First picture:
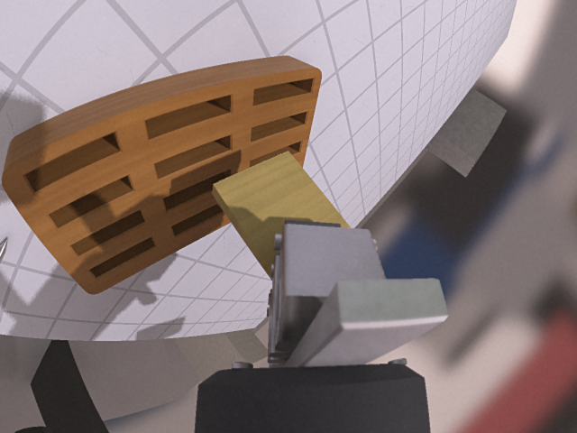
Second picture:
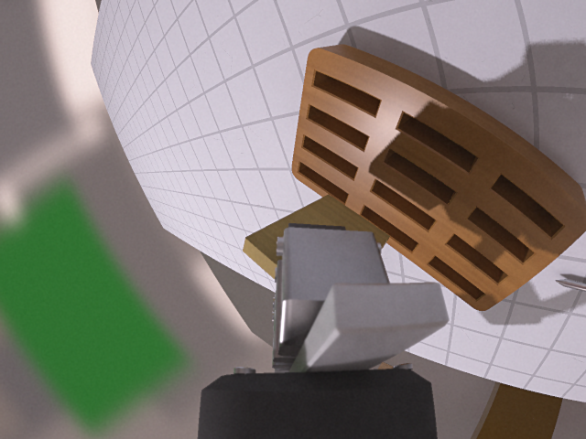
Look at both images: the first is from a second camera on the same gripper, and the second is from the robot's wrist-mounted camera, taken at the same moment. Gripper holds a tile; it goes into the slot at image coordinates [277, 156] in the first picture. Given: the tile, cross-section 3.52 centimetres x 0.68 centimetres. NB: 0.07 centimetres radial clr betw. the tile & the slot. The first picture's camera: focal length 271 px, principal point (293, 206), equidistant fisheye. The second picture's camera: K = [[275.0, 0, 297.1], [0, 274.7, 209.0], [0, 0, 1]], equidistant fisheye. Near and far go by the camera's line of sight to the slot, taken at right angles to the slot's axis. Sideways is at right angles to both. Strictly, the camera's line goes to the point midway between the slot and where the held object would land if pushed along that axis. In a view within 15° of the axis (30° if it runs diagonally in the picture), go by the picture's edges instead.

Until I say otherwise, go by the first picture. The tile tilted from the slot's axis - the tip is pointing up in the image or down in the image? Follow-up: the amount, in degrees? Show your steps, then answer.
Tip at (251, 170)
20 mm back along its center line: (281, 210)
If it were straight, that would be at (284, 201)
The difference has a component of 9.6 px down in the image
At about 2.77 px/mm, that's 9.6 / 2.77 = 3.5 mm
Its tail end leans asin(3.5 / 20) = 10° that way, so its tip points up in the image
Answer: 10 deg up

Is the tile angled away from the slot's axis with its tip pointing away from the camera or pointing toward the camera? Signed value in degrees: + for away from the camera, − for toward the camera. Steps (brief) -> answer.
If it were straight, the tile would be seen about 52° from end-on
It's seen about 66° from end-on
Its tail end leans 66 - 52 = 14° away from the camera, so its tip points toward the camera
Answer: -14

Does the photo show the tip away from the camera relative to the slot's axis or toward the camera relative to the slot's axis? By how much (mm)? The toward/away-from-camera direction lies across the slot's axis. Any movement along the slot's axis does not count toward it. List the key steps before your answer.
The first picture: tip at (251, 170), slot at (277, 156)
The second picture: tip at (355, 220), slot at (335, 126)
Let g be the gap along the axis, d the offset away from the first picture's camera, and s the offset downward in the first picture
s ≈ 12.5 mm
In the first picture it looks -4.2 mm out along the axis: 0.81 g + 0.58 d - 0.03 s = -4.2
In the second picture it looks 41.7 mm across the axis (down is positive): -0.98 d + 0.19 s = 41.7
Solving: g = 24.0 mm, d = -40.1 mm
Answer: 40.1 mm toward
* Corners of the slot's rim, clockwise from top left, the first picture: (250, 161), (301, 141), (299, 152), (249, 173)
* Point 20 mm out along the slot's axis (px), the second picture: (310, 140)
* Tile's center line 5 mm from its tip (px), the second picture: (351, 223)
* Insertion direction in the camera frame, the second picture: [0.66, -0.51, 0.55]
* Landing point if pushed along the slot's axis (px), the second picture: (379, 195)
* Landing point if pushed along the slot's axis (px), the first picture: (221, 141)

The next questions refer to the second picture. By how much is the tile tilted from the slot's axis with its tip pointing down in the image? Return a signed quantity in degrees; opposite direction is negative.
7

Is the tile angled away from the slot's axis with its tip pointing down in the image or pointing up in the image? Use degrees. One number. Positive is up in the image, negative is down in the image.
-7
